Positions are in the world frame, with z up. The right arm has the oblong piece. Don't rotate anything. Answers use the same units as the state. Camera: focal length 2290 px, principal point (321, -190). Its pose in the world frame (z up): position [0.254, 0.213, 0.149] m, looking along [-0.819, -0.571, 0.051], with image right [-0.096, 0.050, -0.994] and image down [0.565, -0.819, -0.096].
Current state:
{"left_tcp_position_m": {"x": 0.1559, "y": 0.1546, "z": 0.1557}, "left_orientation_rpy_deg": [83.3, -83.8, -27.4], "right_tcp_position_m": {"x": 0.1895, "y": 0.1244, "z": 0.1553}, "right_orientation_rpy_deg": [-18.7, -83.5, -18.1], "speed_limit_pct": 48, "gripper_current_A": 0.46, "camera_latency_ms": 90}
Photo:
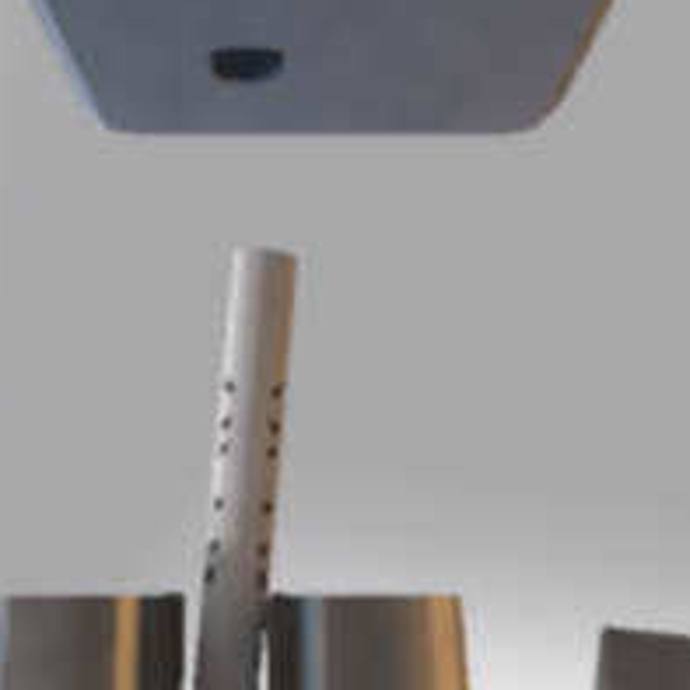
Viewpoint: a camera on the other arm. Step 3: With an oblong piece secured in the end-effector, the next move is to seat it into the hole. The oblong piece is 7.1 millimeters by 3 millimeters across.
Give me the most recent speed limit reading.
48%
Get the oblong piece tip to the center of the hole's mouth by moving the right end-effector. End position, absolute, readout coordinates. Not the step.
{"x": 0.1903, "y": 0.1378, "z": 0.1565}
